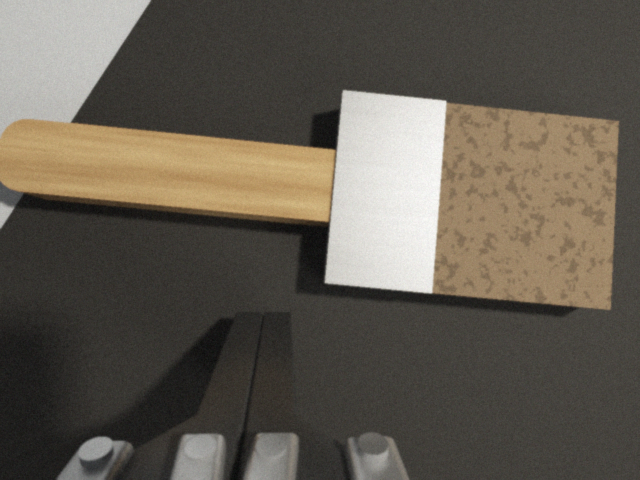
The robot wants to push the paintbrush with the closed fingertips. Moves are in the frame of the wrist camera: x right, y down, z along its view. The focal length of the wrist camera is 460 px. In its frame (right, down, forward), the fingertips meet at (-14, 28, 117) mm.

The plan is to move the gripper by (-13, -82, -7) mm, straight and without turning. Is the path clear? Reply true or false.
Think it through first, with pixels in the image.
Path of the gripper's tip: (264, 352) to (207, 15)
Height above the table: 5 mm to 18 mm
After 30 mm, a finger hits the paintbrush at (271, 216).
Answer: false

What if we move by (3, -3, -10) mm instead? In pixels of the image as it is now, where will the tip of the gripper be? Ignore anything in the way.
(271, 350)

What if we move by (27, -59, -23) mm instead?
(382, 89)
